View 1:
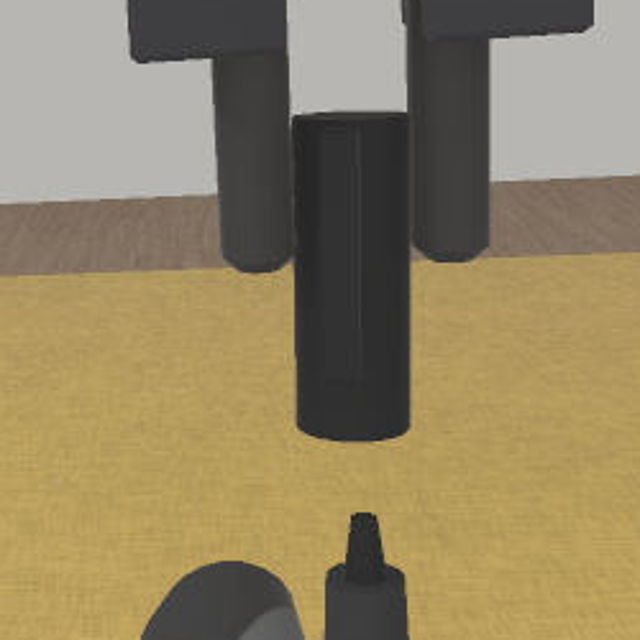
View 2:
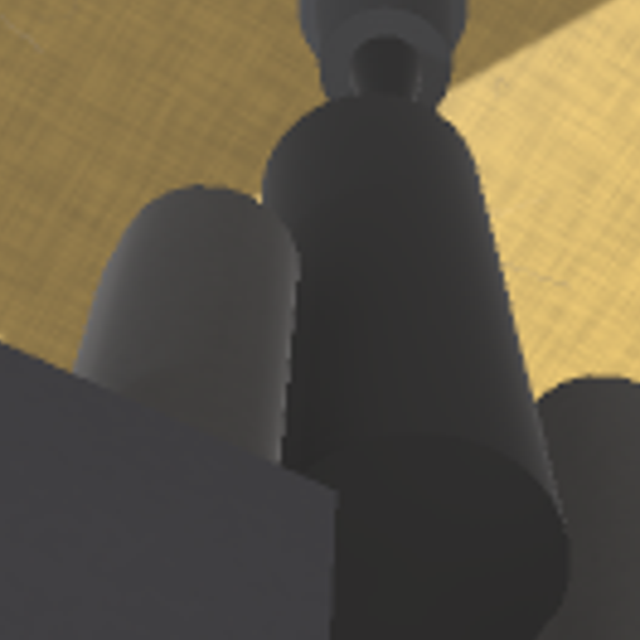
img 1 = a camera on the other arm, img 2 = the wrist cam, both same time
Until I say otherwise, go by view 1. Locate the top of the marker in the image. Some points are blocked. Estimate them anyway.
[364, 517]
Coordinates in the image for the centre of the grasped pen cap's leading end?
[352, 426]
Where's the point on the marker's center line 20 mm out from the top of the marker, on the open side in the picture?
[361, 389]
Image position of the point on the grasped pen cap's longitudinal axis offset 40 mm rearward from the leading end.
[350, 155]
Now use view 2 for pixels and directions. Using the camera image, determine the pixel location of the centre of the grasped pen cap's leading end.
[370, 193]
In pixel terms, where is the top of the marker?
[387, 115]
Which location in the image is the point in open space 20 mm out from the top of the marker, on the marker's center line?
[392, 230]
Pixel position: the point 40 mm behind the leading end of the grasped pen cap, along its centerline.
[404, 506]
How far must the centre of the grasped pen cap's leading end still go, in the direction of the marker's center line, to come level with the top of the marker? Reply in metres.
0.0145 m
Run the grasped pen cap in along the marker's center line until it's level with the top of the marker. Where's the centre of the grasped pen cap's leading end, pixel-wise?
[369, 113]
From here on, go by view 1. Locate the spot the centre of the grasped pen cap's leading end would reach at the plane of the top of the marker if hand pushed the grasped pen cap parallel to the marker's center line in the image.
[354, 518]
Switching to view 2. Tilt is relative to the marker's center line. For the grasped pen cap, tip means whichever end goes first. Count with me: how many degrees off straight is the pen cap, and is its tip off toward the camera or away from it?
2 degrees, away from the camera.
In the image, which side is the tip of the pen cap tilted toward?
Left
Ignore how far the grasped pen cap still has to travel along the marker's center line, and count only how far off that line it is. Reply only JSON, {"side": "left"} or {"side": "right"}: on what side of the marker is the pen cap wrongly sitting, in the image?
{"side": "left"}
